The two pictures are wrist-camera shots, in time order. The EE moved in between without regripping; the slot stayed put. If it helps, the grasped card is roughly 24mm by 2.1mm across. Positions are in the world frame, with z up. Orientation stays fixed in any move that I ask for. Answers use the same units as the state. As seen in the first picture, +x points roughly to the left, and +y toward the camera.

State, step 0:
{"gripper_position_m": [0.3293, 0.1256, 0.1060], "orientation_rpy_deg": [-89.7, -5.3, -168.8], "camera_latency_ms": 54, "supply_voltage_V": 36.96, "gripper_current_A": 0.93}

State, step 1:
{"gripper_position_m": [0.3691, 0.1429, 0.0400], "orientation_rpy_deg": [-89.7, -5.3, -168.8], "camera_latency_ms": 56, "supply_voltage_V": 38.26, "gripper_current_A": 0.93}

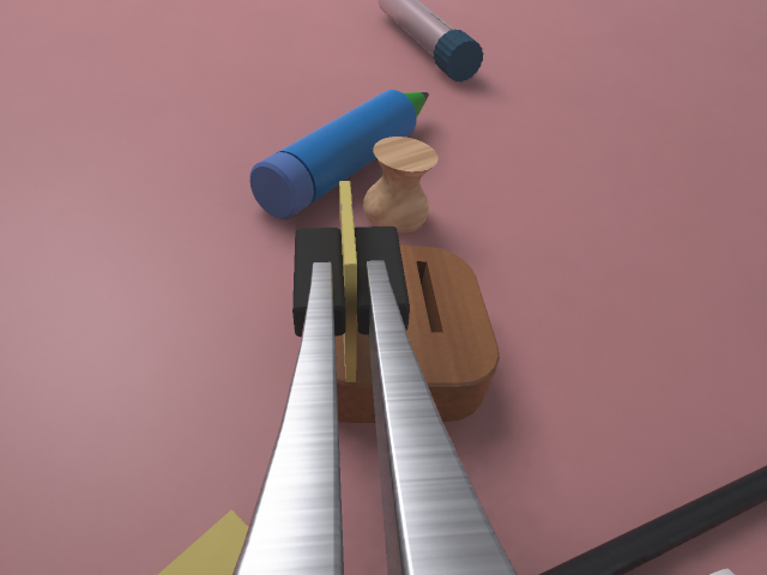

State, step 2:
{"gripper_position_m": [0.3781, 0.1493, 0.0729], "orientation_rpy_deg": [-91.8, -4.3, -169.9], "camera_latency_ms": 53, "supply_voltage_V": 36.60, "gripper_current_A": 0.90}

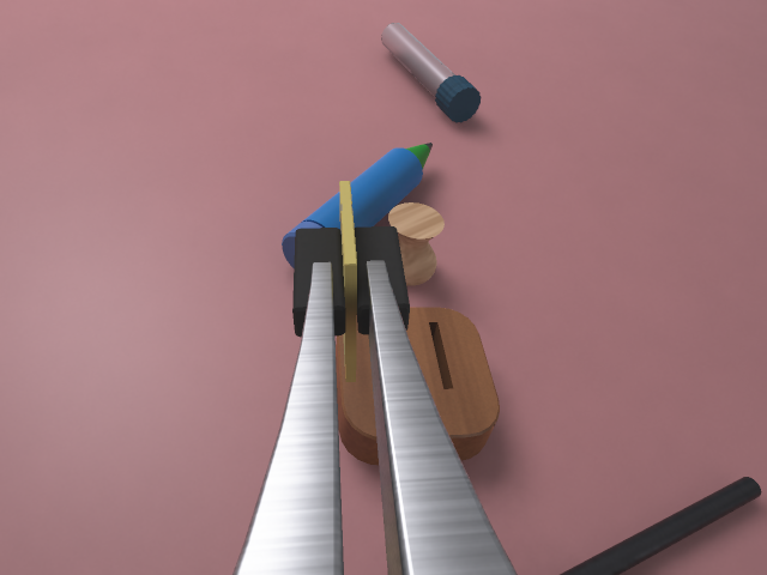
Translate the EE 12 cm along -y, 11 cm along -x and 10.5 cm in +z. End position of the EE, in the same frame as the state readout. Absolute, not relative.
[0.2681, 0.0293, 0.1779]
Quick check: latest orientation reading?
[-91.8, -4.3, -169.9]
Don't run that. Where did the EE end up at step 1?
[0.3691, 0.1429, 0.0400]
